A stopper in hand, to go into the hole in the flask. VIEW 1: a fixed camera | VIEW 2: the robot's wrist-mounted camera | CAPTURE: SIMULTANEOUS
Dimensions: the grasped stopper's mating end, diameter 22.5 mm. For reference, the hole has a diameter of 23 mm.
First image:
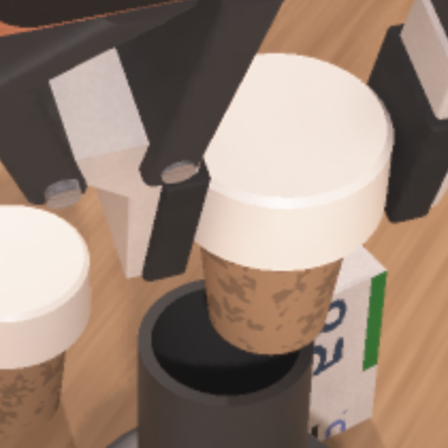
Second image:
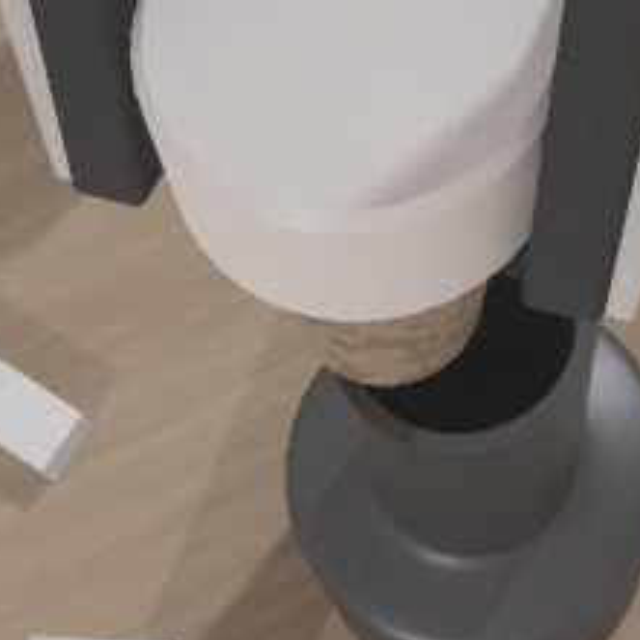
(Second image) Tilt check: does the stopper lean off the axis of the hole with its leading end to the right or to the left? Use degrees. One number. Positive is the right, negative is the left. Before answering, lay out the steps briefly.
Leading end at x=388, y=298
30 mm back along its center line: x=361, y=103
If it were straight, that would be at x=350, y=122
The difference has a component of 13.0 px to the right
At about 13.19 px/mm, that's 13.0 / 13.19 = 1.0 mm
Its rear end leans asin(1.0 / 30) = 2° that way, so its leading end points to the left
Answer: -2
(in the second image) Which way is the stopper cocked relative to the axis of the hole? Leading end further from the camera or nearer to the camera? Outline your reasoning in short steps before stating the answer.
If it were straight, the stopper would be seen about 26° from end-on
It's seen about 29° from end-on
Its rear end leans 29 - 26 = 3° further from the camera, so its leading end points nearer to the camera
Answer: nearer
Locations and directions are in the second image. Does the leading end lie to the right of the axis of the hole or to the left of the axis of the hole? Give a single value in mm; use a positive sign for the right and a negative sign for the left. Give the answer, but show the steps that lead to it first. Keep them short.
Leading end at x=388, y=298, hole at x=460, y=323
Gap along the axis ≈ 3.6 mm
Pushed straight in, it lands at x=391, y=314
Its miss has a component of 66.9 px to the left
Scale that way ≈ 10.02 px/mm
Offset = 66.9 / 10.02 = 6.7 mm
Answer: -6.7
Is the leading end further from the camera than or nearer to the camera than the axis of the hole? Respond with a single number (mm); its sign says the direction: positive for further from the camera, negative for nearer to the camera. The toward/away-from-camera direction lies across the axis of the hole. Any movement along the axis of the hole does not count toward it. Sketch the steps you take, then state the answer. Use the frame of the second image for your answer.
The second image: leading end at x=388, y=298, hole at x=460, y=323
The first image: leading end at x=267, y=308, hole at x=226, y=339
Let g be the gap along the axis, d the offset away from the second image's camera, and s the offset to the right in the second image
s ≈ -6.7 mm
In the second image it looks 3.2 mm out along the axis: 0.41 g + 0.91 d + 0.05 s = 3.2
In the first image it looks 4.9 mm out along the axis: 0.69 g - 0.49 d - 0.54 s = 4.9
Solving: g = 3.5 mm, d = 2.3 mm
Answer: 2.3
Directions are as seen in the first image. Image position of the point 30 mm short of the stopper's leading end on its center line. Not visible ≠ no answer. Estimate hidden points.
x=278, y=169
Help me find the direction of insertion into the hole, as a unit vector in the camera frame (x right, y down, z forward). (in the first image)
[-0.02, 0.78, 0.63]
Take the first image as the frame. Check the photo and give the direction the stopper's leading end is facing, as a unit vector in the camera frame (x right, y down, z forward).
[-0.03, 0.74, 0.67]
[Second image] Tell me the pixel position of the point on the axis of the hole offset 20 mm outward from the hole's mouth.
x=451, y=223
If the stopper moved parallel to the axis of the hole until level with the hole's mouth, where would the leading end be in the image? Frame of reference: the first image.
x=266, y=325
